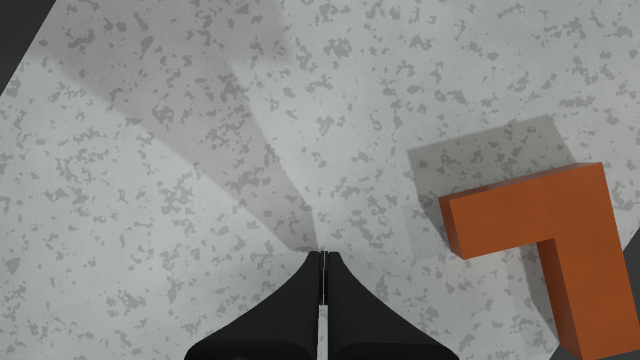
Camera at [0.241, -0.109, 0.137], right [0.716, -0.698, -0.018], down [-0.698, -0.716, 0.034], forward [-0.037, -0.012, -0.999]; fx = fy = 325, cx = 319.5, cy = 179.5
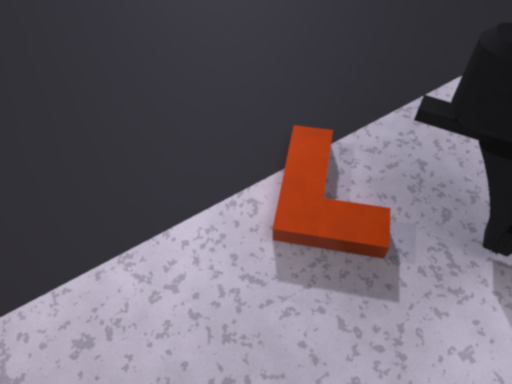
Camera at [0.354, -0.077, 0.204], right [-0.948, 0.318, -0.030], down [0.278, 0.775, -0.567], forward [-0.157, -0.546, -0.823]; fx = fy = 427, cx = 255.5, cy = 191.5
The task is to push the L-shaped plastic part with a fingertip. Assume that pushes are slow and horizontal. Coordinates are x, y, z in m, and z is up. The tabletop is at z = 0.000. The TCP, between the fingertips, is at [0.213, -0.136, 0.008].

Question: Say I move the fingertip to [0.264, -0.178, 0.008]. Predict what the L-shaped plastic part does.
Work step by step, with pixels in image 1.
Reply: The push goes from [324, 266] to [488, 254].
In image 1, it goes mostly right.
The center of mass is at [551, 245]. Projected to the push's height, it's at [555, 246].
The push's line passes through the center of mass.
Pushing right, through the center of mass, slides it with almost no turn.
Answer: It slides along with almost no turn.
